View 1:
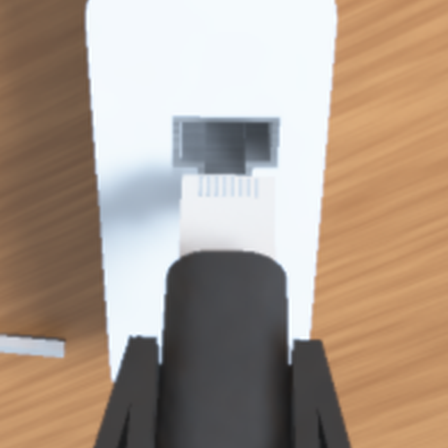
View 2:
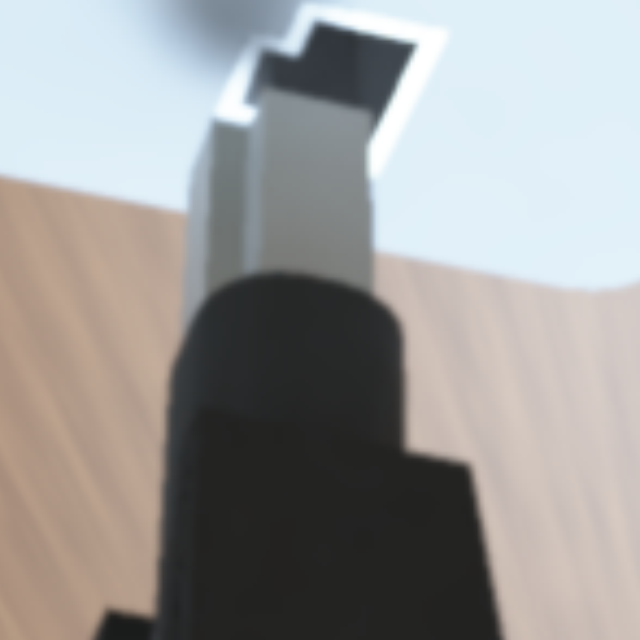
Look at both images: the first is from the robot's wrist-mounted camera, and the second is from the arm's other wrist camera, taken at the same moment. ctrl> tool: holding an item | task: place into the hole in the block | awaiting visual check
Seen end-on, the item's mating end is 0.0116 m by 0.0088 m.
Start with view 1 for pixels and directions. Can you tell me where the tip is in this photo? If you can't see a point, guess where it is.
(228, 192)

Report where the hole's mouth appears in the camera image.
(225, 142)

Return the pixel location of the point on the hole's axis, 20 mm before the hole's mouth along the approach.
(227, 252)

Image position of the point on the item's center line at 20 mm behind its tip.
(225, 313)

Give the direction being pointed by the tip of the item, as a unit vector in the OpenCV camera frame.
[0.02, -0.69, 0.72]

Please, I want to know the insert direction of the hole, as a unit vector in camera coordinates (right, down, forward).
[-0.01, -0.67, 0.74]

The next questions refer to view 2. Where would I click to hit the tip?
(288, 163)

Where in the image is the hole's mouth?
(338, 95)

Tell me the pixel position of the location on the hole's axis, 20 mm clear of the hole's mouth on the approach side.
(346, 349)

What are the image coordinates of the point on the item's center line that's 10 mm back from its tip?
(286, 287)

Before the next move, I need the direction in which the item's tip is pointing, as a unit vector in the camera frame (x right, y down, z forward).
[0.02, -0.69, 0.72]

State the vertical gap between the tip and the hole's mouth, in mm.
6

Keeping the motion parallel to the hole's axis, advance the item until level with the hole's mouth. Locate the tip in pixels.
(287, 88)

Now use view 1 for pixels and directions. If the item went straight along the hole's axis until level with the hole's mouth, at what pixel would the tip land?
(227, 160)

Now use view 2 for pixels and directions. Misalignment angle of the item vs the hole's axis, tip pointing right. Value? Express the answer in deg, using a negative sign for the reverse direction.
1.3

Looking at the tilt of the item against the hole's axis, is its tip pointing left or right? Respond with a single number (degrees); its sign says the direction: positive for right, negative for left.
1.3

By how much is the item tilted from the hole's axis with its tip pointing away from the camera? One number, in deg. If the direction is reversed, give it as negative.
2.0

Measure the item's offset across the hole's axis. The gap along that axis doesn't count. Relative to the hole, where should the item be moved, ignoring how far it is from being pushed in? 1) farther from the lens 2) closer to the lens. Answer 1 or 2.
1

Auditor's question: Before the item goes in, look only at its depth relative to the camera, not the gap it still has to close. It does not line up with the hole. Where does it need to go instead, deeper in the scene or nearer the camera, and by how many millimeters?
Deeper in the scene, 1 mm

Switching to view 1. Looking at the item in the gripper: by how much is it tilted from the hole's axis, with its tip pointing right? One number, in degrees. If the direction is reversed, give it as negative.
1.5

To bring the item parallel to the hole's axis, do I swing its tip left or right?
left
